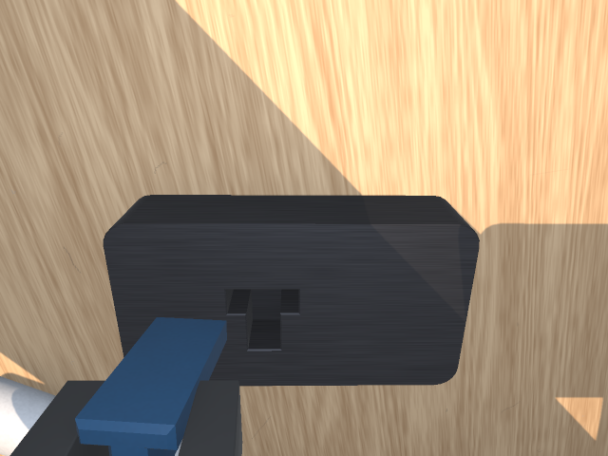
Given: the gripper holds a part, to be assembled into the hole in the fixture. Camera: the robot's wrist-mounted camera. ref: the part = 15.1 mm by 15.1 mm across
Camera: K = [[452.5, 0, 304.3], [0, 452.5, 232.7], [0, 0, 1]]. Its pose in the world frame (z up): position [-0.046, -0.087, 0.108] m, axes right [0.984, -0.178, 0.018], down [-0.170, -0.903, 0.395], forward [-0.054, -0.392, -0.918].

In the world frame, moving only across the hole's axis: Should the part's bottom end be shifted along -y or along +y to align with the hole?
-y

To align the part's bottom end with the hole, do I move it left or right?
right

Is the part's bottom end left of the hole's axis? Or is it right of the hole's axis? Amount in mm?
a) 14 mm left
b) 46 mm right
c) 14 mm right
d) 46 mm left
a

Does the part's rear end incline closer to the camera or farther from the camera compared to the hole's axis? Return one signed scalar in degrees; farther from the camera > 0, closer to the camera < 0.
-4.8

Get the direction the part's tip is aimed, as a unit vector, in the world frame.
[0.07, -0.12, -0.99]

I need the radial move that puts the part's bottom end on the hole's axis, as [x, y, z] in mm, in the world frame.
[14.1, -2.9, 0.0]

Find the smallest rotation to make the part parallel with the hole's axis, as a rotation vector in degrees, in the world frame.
[7, 4, 0]

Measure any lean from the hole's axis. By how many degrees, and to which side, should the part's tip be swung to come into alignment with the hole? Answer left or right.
6.3 degrees, left

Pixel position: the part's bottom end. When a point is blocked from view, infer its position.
[194, 347]

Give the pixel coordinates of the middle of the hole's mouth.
[263, 320]

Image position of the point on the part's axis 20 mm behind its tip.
[161, 407]

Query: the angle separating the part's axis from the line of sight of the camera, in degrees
35.5

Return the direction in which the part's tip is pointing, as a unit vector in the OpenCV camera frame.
[0.07, -0.29, 0.95]

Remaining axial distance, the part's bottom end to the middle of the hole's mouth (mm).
11 mm

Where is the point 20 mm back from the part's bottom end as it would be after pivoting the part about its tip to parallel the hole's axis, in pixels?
[171, 417]

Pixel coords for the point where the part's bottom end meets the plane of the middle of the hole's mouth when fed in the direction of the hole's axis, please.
[203, 320]
